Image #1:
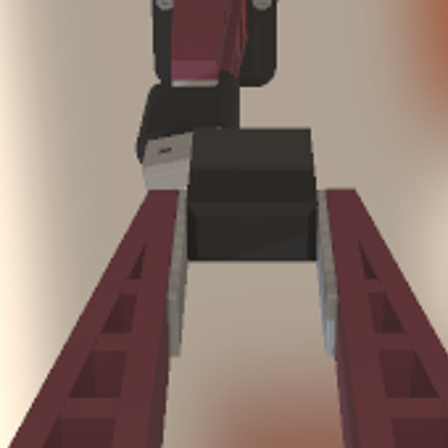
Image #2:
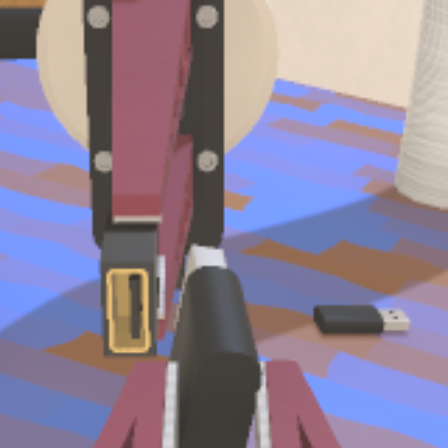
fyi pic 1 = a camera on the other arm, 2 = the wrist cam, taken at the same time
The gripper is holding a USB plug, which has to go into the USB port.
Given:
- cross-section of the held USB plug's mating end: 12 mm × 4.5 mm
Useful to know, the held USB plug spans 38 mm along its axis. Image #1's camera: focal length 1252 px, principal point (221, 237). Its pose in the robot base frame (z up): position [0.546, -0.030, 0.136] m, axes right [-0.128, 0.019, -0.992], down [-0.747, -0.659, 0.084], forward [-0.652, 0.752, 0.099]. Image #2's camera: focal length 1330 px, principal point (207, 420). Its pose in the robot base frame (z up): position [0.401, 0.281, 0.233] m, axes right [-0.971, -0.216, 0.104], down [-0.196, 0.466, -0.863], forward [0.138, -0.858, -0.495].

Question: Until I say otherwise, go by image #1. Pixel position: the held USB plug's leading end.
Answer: (183, 174)

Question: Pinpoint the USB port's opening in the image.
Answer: (251, 154)

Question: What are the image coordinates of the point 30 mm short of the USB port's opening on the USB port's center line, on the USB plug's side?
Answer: (251, 74)

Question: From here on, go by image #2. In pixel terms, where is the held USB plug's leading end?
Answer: (198, 287)

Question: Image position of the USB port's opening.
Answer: (128, 311)

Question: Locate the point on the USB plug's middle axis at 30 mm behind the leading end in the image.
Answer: (215, 387)

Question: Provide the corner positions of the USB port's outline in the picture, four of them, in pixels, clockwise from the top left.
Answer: (110, 273), (143, 272), (145, 348), (113, 348)

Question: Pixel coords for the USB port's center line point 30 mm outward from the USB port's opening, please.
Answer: (119, 404)

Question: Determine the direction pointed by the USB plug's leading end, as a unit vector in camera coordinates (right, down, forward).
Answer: [-0.07, -0.47, 0.88]

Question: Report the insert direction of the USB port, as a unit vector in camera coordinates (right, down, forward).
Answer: [-0.01, -0.47, 0.88]

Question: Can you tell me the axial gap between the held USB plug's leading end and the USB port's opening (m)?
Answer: 0.016 m

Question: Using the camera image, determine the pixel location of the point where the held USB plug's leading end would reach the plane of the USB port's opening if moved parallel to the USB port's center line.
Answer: (198, 245)

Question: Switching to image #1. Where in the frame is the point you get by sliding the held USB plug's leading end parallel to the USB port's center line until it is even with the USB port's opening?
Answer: (177, 223)

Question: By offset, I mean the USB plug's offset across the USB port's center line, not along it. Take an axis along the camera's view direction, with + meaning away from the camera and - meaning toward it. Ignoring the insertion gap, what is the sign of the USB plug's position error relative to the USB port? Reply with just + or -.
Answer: +

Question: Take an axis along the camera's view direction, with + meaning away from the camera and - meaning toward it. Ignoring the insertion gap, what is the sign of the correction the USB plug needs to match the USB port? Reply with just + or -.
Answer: -

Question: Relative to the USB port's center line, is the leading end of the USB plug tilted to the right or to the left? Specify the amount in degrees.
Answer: 0°

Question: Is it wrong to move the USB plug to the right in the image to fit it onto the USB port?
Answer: No

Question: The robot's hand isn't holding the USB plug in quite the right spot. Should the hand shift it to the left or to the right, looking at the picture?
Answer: It should shift it to the right.

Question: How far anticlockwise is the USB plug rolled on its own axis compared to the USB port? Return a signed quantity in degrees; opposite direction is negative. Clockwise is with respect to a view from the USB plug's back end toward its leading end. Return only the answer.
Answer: -11

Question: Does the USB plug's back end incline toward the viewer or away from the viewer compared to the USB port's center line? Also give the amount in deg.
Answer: away, 3°

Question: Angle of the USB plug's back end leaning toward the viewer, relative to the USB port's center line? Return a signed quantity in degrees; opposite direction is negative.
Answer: -3

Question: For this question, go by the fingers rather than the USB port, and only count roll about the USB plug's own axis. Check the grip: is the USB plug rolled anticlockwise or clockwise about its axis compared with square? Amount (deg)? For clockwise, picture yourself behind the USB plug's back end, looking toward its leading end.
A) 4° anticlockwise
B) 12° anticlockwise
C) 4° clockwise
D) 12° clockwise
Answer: D

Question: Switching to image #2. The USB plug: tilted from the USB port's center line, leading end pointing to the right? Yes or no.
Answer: no

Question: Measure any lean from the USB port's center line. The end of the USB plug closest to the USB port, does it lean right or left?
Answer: It leans left.
